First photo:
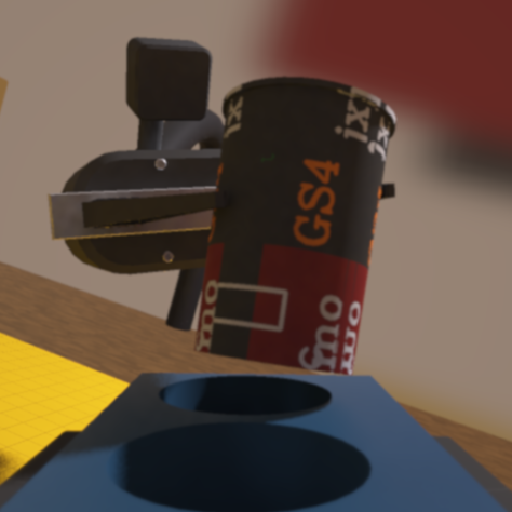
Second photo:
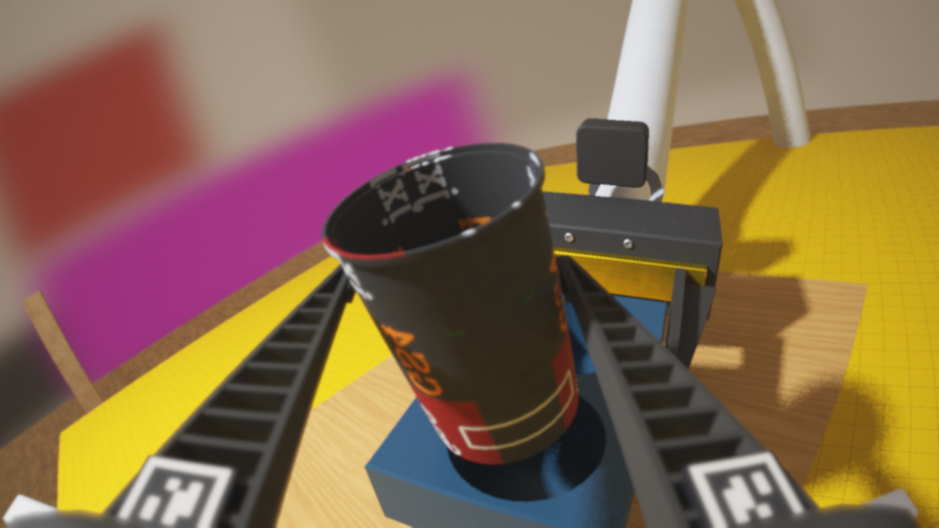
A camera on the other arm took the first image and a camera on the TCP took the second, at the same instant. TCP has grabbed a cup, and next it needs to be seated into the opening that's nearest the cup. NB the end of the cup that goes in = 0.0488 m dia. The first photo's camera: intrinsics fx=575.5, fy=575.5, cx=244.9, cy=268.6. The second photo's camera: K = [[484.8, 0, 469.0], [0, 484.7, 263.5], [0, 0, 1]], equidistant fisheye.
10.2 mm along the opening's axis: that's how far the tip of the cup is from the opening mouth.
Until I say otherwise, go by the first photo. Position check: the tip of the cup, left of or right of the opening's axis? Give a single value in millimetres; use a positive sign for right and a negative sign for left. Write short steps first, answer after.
Tip at (272,362), opening at (245,392)
Gap along the axis ≈ 10.2 mm
Pushed straight in, it lands at (271,395)
Its miss has a component of 26.8 px right
Scale that way ≈ 3.21 px/mm
Offset = 26.8 / 3.21 = 8.3 mm
=> 8.3
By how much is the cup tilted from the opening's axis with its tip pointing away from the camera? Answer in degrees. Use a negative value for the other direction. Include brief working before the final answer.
If it were straight, the cup would be seen about 80° from end-on
It's seen about 89° from end-on
Its tail end leans 89 - 80 = 9° farther from the camera, so its tip points closer to the camera
=> -9
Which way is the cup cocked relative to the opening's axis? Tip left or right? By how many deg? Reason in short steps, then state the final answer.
Tip at (272,362)
50 mm back along its center line: (295,205)
If it were straight, that would be at (273,199)
The difference has a component of 22.2 px right
At about 3.2 px/mm, that's 22.2 / 3.2 = 6.9 mm
Its tail end leans asin(6.9 / 50) = 8° that way, so its tip points left
=> Left, 8°
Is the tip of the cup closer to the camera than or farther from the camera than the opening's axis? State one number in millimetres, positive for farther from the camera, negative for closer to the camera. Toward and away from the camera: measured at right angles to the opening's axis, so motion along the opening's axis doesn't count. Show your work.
The first photo: tip at (272,362), opening at (245,392)
The second photo: tip at (505,402), opening at (526,435)
Let g be the gap along the axis, d the offset away from the first photo's camera, and s the offset to the right in the first photo
s ≈ 8.4 mm
In the first photo it looks 9.1 mm out along the axis: 0.98 g + 0.22 d - 0.01 s = 9.1
In the second photo it looks 11.4 mm out along the axis: 0.65 g - 0.71 d + 0.26 s = 11.4
Solving: g = 10.2 mm, d = -3.7 mm
=> -3.7
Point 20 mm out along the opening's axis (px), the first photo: (245,328)
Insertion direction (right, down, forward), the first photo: [-0.01, 1.00, 0.01]
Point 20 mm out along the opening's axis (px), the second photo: (525,394)
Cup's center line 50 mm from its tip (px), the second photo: (463,286)
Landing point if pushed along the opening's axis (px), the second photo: (507,423)
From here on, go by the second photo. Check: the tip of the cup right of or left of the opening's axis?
Left
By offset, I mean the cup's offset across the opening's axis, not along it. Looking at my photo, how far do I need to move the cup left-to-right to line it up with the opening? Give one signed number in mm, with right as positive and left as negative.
+6.4 mm
